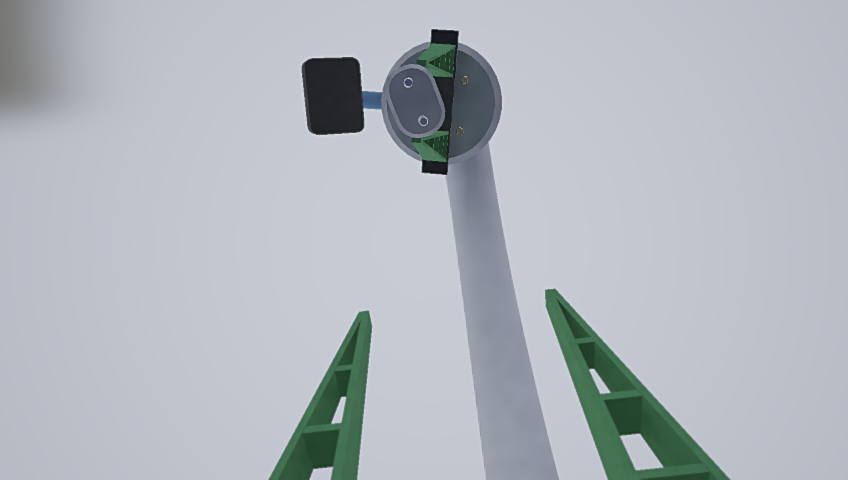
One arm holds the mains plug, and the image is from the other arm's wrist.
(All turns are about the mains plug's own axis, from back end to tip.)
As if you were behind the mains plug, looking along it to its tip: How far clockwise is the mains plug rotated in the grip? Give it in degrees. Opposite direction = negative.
26
